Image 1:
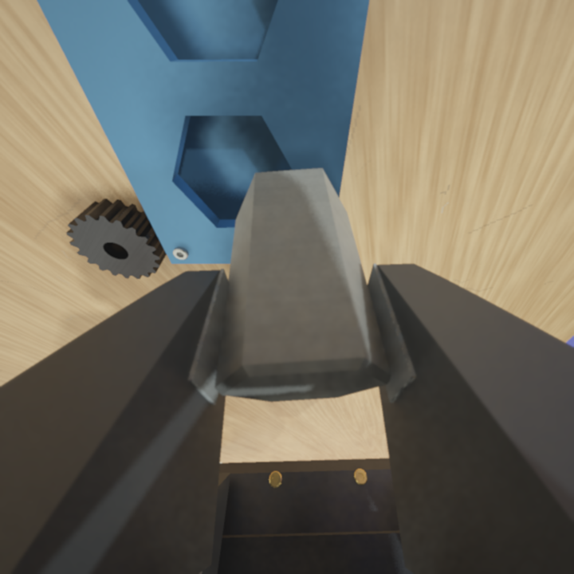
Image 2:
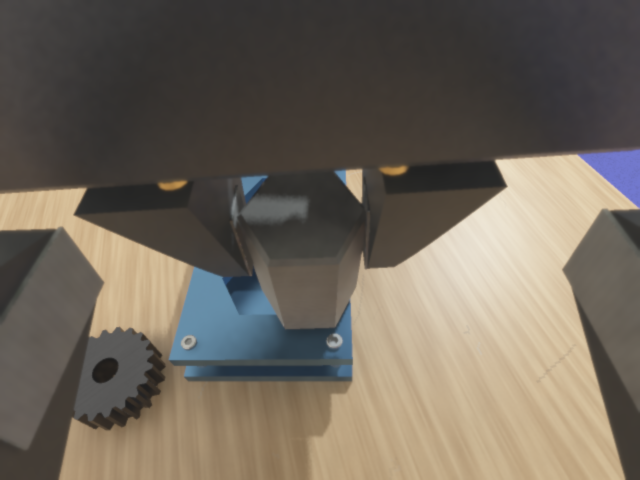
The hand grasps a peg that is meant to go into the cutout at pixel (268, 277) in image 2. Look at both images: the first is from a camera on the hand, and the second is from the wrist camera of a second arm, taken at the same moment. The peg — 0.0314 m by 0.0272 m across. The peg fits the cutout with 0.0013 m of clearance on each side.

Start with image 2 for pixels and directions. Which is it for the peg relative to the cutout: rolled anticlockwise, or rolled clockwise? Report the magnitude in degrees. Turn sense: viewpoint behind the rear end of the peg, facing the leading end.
Anticlockwise, 3°

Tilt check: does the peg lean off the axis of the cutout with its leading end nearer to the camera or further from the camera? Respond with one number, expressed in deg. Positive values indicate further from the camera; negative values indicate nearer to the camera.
9

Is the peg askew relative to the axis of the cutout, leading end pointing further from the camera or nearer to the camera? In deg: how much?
Further, 9°

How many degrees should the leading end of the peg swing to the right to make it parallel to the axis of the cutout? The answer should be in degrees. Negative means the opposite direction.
1

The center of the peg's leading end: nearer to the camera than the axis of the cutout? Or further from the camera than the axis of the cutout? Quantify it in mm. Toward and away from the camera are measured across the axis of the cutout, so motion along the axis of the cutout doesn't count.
Nearer, 11.3 mm

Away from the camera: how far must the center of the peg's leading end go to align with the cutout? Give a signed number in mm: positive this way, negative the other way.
11.3
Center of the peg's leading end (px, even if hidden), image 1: (291, 213)
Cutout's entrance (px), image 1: (235, 181)
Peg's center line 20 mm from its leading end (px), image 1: (295, 269)
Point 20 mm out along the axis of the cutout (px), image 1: (219, 222)
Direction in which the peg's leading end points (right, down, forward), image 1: [-0.05, -0.82, 0.57]
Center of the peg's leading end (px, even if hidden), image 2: (309, 290)
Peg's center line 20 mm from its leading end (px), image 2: (306, 262)
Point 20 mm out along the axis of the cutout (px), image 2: (258, 242)
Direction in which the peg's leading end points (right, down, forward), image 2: [0.02, 0.51, 0.86]
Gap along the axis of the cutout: 3.4 mm
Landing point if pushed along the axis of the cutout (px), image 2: (310, 295)
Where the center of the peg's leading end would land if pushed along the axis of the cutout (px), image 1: (291, 207)

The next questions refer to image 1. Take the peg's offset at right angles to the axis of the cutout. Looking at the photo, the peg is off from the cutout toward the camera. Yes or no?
No

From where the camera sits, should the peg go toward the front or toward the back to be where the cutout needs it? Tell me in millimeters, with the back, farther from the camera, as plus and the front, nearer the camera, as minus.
-3.8 mm
